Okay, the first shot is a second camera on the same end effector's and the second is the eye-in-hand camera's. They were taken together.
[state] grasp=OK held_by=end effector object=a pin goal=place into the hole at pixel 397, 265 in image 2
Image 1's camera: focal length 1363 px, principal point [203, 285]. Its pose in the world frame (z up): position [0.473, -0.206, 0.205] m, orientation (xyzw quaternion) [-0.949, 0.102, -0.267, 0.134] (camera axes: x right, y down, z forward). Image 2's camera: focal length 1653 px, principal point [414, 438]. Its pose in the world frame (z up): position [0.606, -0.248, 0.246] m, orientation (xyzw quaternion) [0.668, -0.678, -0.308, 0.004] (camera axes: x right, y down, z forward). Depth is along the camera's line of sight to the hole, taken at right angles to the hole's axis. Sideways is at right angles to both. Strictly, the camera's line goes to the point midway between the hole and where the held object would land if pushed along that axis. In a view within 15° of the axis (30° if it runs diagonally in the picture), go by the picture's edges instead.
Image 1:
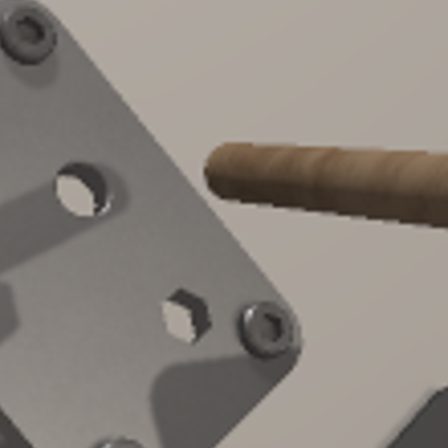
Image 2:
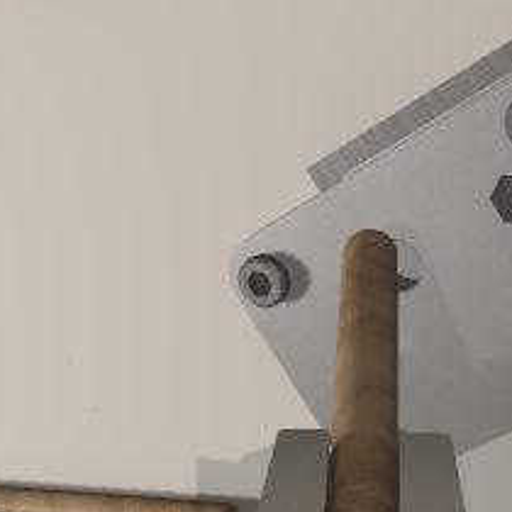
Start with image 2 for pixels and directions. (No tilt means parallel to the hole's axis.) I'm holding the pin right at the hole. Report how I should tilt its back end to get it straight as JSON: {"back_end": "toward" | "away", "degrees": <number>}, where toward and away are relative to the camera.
{"back_end": "away", "degrees": 16}
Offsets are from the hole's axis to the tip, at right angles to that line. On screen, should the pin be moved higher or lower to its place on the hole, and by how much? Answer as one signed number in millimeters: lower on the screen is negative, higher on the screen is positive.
-3 mm
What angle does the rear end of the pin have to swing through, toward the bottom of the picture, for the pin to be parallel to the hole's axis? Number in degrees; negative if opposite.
-19
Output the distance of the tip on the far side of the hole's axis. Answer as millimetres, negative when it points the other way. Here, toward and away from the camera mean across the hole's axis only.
-9
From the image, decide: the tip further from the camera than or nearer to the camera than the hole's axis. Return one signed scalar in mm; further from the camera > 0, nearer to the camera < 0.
-9
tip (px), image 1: [228, 171]
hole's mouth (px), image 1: [83, 189]
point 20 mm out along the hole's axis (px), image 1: [166, 114]
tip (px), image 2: [370, 253]
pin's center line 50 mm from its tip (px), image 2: [362, 510]
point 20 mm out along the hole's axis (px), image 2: [321, 327]
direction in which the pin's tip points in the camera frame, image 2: [-0.01, -0.52, 0.86]
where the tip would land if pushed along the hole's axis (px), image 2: [431, 205]
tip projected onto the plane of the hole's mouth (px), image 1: [155, 227]
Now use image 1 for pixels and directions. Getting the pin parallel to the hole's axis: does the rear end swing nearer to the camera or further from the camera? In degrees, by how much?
further, 18°
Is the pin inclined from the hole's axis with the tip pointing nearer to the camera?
no
